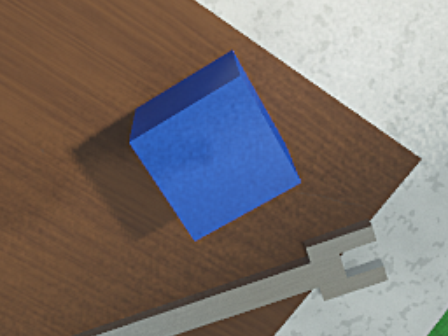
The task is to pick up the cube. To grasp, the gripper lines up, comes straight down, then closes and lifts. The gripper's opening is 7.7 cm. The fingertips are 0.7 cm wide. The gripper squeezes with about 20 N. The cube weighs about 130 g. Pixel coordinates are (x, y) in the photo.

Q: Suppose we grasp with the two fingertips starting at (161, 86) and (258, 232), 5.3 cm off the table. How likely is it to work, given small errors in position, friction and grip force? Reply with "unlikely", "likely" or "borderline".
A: borderline
